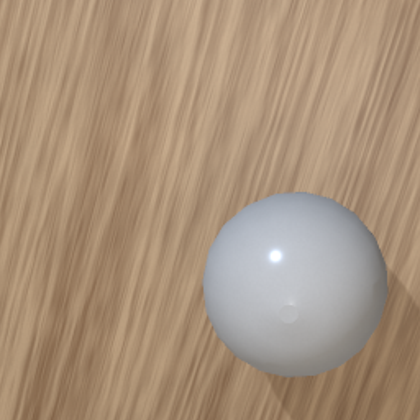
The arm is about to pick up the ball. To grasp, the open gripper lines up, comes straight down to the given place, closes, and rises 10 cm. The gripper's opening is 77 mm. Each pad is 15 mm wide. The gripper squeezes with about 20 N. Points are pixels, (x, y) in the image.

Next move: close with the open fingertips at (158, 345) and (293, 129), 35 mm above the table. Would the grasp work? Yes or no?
No
